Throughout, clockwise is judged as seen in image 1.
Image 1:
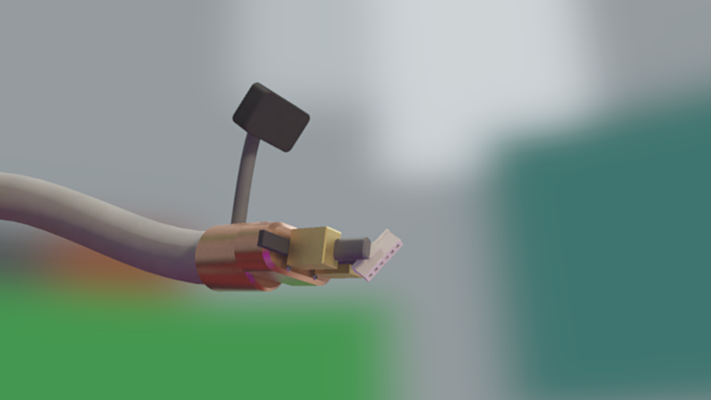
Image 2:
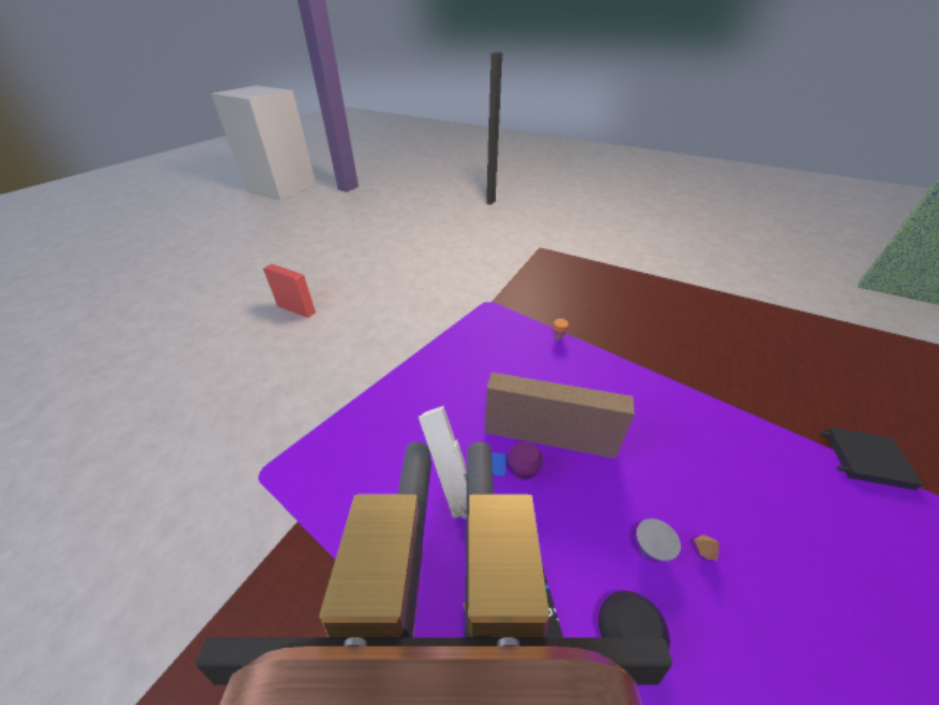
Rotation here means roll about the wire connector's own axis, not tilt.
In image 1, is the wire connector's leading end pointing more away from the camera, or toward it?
toward
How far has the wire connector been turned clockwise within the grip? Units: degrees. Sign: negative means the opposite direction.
+18.8
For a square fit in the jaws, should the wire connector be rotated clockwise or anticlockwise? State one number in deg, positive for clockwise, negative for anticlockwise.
-18.8
